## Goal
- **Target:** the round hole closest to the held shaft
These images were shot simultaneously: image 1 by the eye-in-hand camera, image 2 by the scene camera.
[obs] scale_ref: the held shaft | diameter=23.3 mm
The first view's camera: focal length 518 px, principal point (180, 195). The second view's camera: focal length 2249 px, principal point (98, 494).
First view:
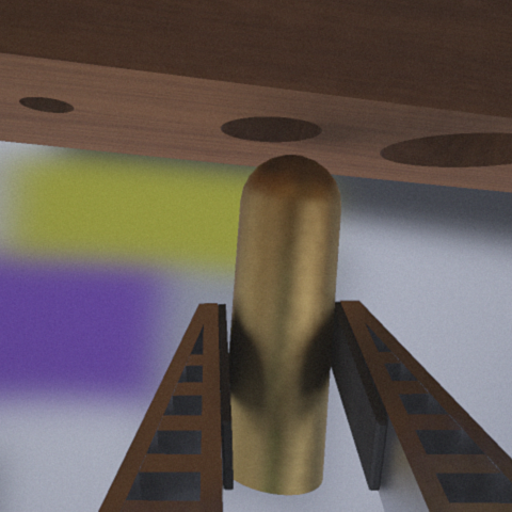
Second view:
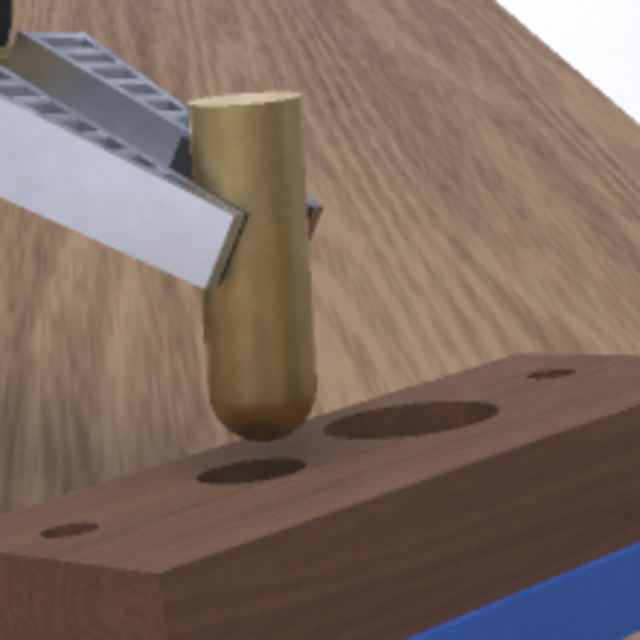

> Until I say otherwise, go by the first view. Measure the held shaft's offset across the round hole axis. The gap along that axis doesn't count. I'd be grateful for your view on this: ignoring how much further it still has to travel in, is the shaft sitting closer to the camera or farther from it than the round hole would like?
farther
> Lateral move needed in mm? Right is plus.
-5.6 mm
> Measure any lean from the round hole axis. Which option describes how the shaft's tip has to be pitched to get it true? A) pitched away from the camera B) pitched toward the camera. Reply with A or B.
A
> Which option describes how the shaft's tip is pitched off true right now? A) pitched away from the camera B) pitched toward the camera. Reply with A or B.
B
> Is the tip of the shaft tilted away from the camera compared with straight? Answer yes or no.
no
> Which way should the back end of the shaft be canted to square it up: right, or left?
It should be canted right.
